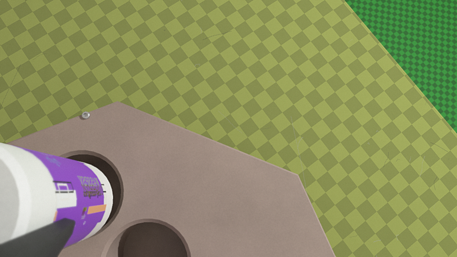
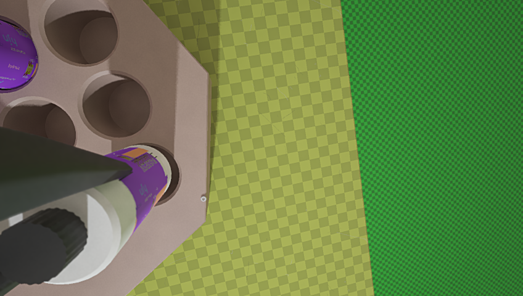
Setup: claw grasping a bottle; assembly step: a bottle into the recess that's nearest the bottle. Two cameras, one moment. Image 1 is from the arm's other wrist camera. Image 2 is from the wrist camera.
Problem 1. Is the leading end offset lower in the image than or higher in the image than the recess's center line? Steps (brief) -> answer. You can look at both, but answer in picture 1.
Leading end at (73, 201), recess at (78, 194)
Gap along the axis ≈ 3.3 mm
Pushed straight in, it lands at (76, 201)
Its miss has a component of 7.0 px down in the image
Scale that way ≈ 1.92 px/mm
Offset = 7.0 / 1.92 = 3.6 mm
=> Lower
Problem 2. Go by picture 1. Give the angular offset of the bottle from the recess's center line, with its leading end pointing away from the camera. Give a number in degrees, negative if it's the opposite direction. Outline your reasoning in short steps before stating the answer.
Leading end at (73, 201)
50 mm back along its center line: (23, 205)
If it were straight, that would be at (21, 203)
The difference has a component of 2.2 px towards the camera
At about 2.76 px/mm, that's 2.2 / 2.76 = 0.8 mm
Its rear end leans asin(0.8 / 50) = 1° that way, so its leading end points away from the camera
=> +1
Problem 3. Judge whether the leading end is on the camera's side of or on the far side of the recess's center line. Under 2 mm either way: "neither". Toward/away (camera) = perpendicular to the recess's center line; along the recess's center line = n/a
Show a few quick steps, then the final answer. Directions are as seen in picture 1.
Picture 1: leading end at (73, 201), recess at (78, 194)
Picture 2: leading end at (141, 173), recess at (147, 175)
Let g be the gap along the axis, d the offset away from picture 1's camera, and s the offset downward in picture 1
s ≈ 3.6 mm
In picture 1 it looks 2.0 mm out along the axis: 0.35 g + 0.94 d - 0.02 s = 2.0
In picture 2 it looks 1.8 mm out along the axis: 0.36 g - 0.84 d + 0.41 s = 1.8
Solving: g = 3.2 mm, d = 1.0 mm
=> neither
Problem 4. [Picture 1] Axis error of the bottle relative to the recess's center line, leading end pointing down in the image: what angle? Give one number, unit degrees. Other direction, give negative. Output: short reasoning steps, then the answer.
Leading end at (73, 201)
50 mm back along its center line: (23, 205)
If it were straight, that would be at (21, 203)
The difference has a component of 1.8 px down in the image
At about 2.74 px/mm, that's 1.8 / 2.74 = 0.7 mm
Its rear end leans asin(0.7 / 50) = 1° that way, so its leading end points up in the image
=> -1
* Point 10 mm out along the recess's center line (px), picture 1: (71, 194)
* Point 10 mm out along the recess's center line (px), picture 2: (143, 179)
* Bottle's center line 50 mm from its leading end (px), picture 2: (108, 197)
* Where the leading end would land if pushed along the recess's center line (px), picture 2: (143, 172)
